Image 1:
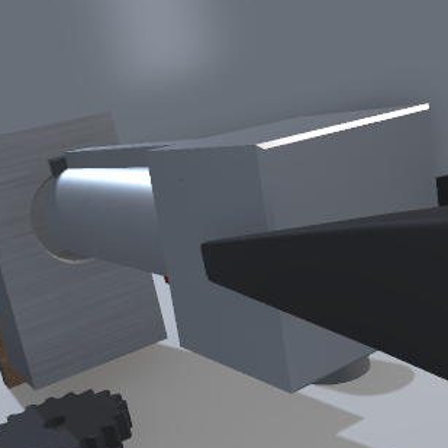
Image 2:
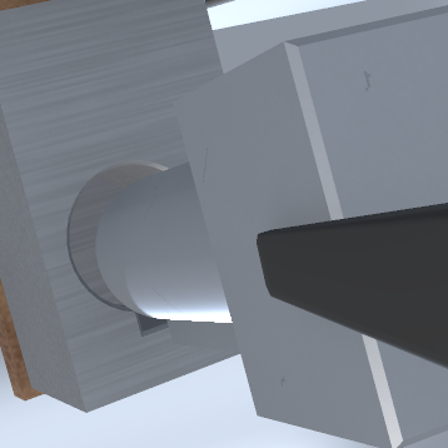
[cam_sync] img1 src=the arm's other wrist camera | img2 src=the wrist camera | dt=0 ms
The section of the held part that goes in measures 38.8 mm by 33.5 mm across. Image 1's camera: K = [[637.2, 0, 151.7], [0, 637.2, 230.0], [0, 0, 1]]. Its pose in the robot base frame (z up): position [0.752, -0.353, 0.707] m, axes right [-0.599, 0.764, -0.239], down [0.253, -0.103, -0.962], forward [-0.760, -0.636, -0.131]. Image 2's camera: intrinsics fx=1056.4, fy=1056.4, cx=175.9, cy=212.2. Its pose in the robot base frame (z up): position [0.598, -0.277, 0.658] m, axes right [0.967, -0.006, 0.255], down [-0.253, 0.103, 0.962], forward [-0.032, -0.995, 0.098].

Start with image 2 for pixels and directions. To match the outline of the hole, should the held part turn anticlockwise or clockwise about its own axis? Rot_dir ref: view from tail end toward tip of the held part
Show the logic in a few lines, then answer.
Across its tip, its midline runs from (143,171) to (184,322)
Matched to the hole, that would run from (141,172) to (186,321)
So it's rolled about 2° clockwise
Final answer: Anticlockwise
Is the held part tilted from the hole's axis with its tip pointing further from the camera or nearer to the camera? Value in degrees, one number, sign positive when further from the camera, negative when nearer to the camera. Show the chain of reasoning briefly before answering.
Tip at (163,246)
50 mm back along its center line: (247,234)
If it were straight, that would be at (270,249)
The difference has a component of 23.0 px nearer to the camera
At about 4.63 px/mm, that's 23.0 / 4.63 = 5.0 mm
Its tail end leans asin(5.0 / 50) = 6° that way, so its tip points further from the camera
Final answer: 6
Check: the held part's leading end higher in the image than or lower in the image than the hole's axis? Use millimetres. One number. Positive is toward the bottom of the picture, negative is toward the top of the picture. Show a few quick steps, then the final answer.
Tip at (163,246), hole at (138,235)
Gap along the axis ≈ 12.9 mm
Pushed straight in, it lands at (142,246)
Its miss has a component of 10.2 px toward the bottom of the picture
Scale that way ≈ 4.1 px/mm
Offset = 10.2 / 4.1 = 2.5 mm
Final answer: 2.5
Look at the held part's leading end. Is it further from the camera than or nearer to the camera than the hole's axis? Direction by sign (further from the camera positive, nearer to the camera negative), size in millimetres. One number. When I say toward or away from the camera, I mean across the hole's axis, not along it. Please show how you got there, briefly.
Image 2: tip at (163,246), hole at (138,235)
Image 1: tip at (85,209), hole at (77,215)
Let g be the gap along the axis, d the offset away from image 2's camera, and s the offset downward in image 2
s ≈ 2.5 mm
In image 2 it looks 5.9 mm out along the axis: 0.38 g + 0.92 d - 0.01 s = 5.9
In image 1 it looks 3.2 mm out along the axis: 0.32 g - 0.95 d + 0.04 s = 3.2
Solving: g = 12.9 mm, d = 1.1 mm
Final answer: 1.1
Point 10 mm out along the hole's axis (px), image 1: (85,215)
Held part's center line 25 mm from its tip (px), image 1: (117,212)
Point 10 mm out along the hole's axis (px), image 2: (155,236)
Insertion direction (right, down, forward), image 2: [-0.42, 0.02, 0.91]
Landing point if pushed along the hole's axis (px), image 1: (74,209)
